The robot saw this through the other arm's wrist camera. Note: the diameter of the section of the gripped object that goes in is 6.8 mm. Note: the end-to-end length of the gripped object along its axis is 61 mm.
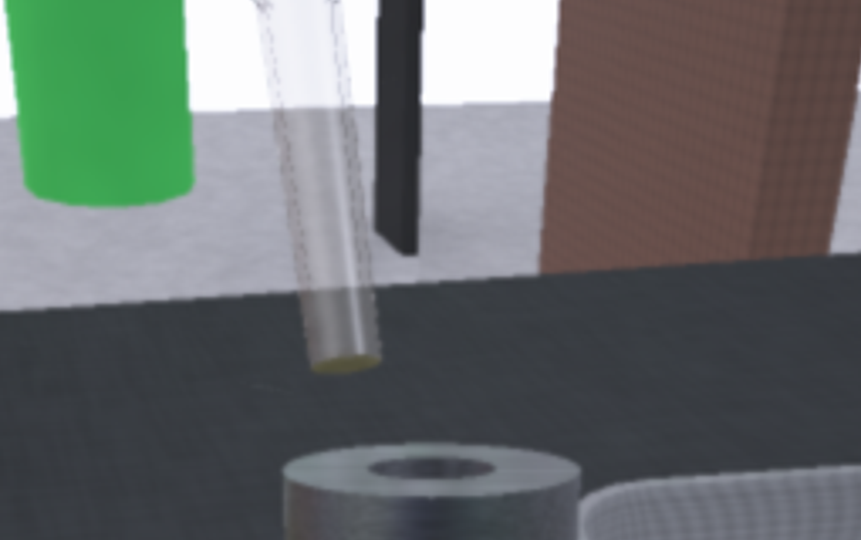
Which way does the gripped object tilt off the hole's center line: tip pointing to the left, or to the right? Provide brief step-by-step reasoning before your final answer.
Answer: Tip at (346, 364)
20 mm back along its center line: (312, 108)
If it were straight, that would be at (340, 84)
The difference has a component of 32.5 px to the left
At about 13.37 px/mm, that's 32.5 / 13.37 = 2.4 mm
Its rear end leans asin(2.4 / 20) = 7° that way, so its tip points to the right
Final answer: Right

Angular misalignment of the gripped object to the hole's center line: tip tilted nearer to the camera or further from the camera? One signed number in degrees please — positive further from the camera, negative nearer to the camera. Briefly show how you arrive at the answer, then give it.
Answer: If it were straight, the gripped object would be seen about 84° from end-on
It's seen about 103° from end-on
Its rear end leans 103 - 84 = 19° further from the camera, so its tip points nearer to the camera
Final answer: -19

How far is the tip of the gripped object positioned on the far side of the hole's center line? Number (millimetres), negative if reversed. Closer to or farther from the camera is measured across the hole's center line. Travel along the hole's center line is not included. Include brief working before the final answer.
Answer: Tip at (346, 364), hole at (431, 467)
Gap along the axis ≈ 6.1 mm
Pushed straight in, it lands at (347, 444)
Its miss has a component of 24.2 px further from the camera
Scale that way ≈ 2.24 px/mm
Offset = 24.2 / 2.24 = 10.8 mm
Final answer: 10.8

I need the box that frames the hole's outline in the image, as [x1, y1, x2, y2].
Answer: [367, 457, 495, 479]

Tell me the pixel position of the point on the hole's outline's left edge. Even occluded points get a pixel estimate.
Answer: (367, 468)

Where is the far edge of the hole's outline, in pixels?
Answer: (429, 457)
